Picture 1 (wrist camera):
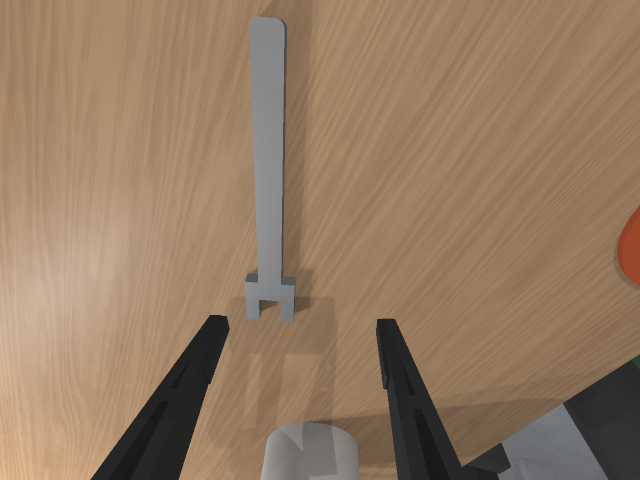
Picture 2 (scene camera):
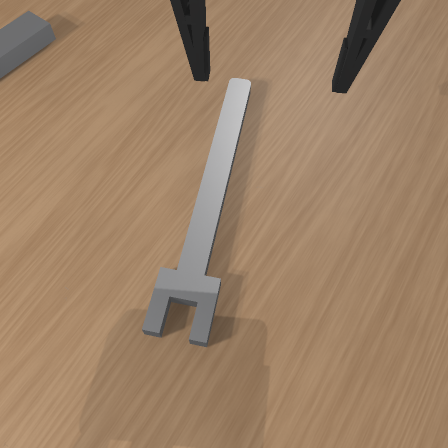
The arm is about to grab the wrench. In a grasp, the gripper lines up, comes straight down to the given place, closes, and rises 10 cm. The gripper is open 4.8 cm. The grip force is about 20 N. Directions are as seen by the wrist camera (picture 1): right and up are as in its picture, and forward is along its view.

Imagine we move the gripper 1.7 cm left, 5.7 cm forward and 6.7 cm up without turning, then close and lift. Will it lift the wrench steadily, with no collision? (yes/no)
yes

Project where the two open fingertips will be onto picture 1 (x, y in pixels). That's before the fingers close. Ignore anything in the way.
(225, 160) and (321, 160)

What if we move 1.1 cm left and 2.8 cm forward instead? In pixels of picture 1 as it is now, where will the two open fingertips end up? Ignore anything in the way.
(220, 305) and (337, 307)

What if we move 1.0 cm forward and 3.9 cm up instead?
(236, 205) and (371, 206)
